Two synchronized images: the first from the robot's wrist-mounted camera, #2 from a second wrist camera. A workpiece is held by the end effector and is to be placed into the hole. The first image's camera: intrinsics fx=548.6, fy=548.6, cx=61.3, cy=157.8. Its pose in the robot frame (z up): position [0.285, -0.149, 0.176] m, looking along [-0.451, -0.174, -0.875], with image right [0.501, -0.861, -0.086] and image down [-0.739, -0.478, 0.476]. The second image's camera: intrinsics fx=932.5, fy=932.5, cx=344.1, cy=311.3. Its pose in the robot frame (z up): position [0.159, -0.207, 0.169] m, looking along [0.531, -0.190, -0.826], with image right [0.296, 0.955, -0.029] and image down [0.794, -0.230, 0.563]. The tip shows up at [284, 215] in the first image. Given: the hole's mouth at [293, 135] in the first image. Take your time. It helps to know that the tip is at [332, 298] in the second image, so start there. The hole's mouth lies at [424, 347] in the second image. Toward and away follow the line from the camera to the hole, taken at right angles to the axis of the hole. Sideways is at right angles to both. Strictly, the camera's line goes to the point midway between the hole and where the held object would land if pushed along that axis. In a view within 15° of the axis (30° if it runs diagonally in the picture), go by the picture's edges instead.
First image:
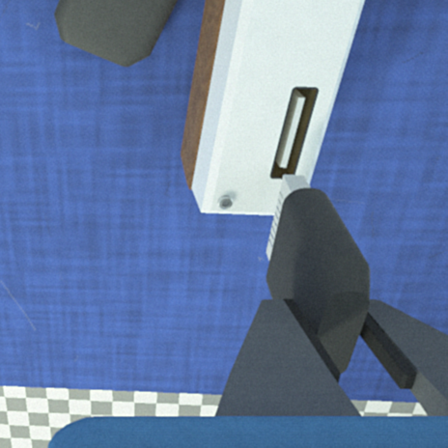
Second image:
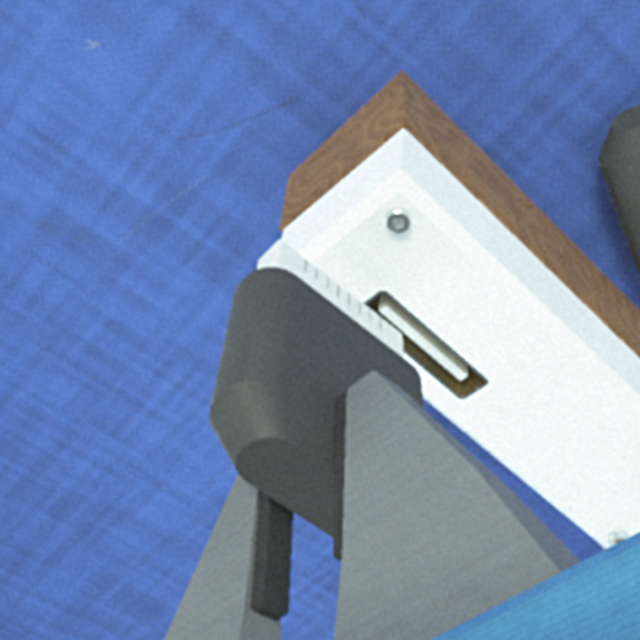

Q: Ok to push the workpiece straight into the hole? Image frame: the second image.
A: Not yet. Tilt the workpiece's back end 4 deg to the left and 4 deg away from the viewer, pivoting on its tip. Turn it 2 deg clockwise, as seen from its back end. Move the workpiece 16 mm to the right and 14 mm away from the viewer. Then slide it straight in.
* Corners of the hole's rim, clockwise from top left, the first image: [294, 88], [317, 89], [292, 177], [271, 177]
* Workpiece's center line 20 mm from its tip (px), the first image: [304, 261]
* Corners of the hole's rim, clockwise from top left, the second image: [358, 310], [383, 291], [487, 382], [461, 398]
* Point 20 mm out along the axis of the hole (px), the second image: [421, 428]
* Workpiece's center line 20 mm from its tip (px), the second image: [328, 374]
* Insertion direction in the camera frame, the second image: [0.09, -0.61, 0.79]
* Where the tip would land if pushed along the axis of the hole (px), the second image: [336, 272]
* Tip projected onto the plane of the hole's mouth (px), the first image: [275, 201]
